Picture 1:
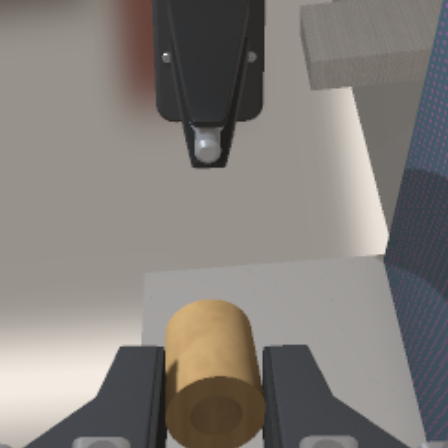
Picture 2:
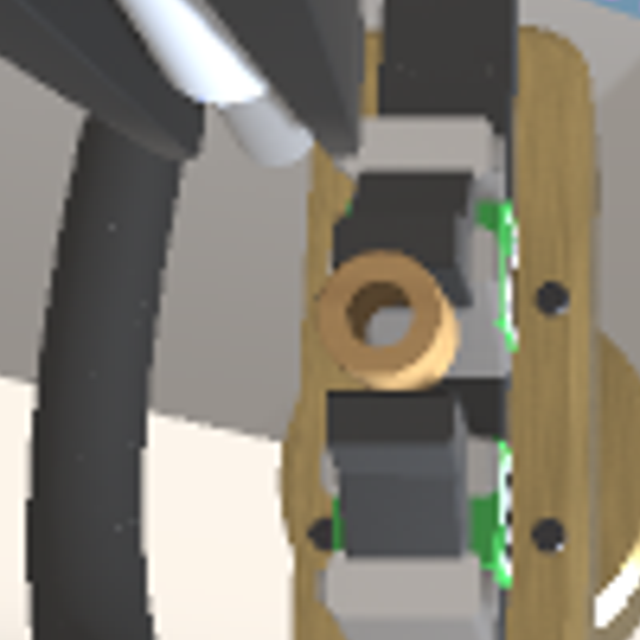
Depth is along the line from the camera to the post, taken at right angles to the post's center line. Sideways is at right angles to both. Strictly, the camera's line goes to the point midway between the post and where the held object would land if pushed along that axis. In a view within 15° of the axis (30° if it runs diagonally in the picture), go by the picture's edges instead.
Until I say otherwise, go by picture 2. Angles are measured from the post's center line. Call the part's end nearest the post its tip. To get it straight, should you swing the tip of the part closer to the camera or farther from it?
farther
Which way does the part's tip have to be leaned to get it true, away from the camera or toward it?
Away
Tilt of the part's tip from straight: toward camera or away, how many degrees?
Toward, 4°
